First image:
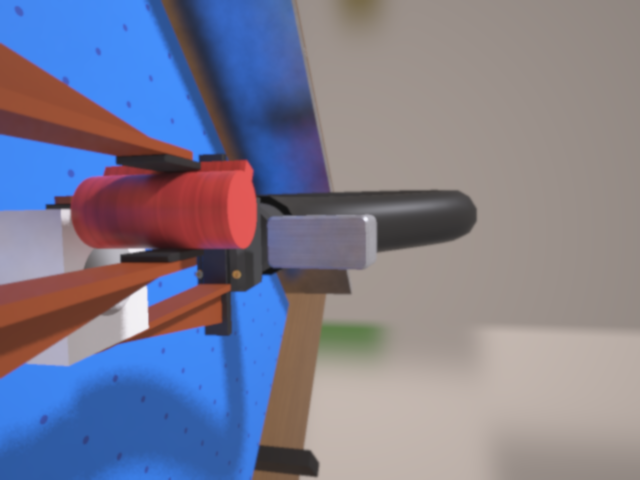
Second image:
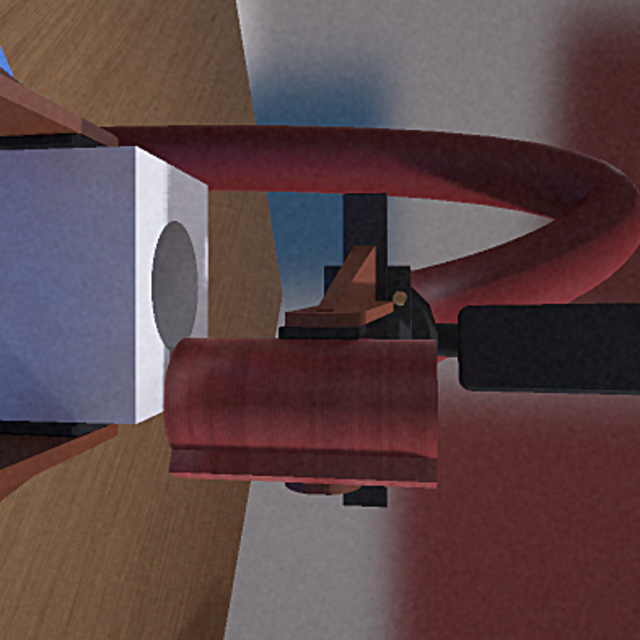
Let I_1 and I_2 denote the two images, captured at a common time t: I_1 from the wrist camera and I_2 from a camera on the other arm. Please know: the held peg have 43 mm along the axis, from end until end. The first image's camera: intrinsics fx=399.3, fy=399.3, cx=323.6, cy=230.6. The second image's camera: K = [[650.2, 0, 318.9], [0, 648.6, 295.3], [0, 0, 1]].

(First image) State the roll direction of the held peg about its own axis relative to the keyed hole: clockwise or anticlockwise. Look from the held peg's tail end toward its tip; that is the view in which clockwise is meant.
Clockwise
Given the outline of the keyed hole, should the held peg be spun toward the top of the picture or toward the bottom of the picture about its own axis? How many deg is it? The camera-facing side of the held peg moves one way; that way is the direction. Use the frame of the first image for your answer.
24.9° down
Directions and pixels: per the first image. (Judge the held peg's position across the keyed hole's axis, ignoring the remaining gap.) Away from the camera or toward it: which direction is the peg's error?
Toward the camera.
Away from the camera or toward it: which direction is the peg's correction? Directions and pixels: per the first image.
Away from the camera.
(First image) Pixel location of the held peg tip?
[99, 212]
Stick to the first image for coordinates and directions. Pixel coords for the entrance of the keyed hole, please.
[111, 277]
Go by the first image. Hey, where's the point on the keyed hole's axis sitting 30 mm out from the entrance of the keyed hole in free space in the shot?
[206, 278]
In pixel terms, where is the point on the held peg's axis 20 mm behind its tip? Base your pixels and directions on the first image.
[164, 211]
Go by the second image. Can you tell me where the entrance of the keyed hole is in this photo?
[177, 286]
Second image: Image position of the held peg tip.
[185, 396]
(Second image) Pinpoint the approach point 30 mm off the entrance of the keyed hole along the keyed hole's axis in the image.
[355, 286]
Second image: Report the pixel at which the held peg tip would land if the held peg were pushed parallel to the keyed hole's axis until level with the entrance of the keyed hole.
[184, 396]
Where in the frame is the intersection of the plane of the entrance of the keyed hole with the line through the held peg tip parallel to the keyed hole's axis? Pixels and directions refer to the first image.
[99, 212]
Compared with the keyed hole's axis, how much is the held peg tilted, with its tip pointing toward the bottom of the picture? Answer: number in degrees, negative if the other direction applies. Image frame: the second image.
0.0
